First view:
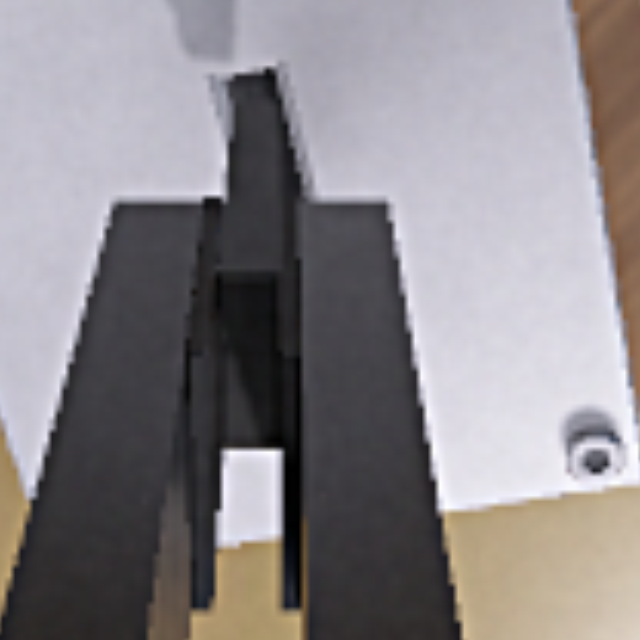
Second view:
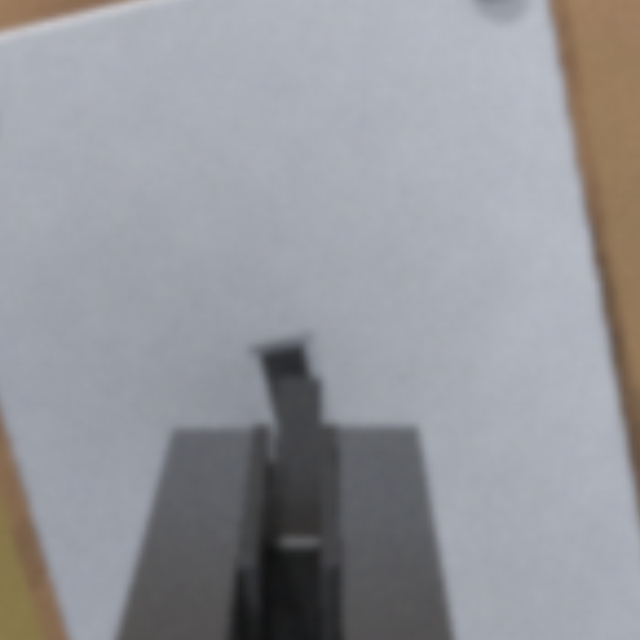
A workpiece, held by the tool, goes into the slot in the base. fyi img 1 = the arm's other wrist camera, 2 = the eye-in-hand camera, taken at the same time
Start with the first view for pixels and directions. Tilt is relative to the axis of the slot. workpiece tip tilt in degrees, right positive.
-3.1
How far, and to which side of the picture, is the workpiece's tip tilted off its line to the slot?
3.1° to the left
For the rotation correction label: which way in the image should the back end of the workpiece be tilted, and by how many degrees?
Left, 3.1°
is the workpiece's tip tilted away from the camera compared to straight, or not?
yes
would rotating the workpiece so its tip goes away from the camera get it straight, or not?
no
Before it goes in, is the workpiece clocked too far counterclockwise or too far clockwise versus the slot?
clockwise
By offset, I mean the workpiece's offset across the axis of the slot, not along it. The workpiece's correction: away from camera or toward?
Away from the camera.
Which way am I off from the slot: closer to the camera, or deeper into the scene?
Closer to the camera.
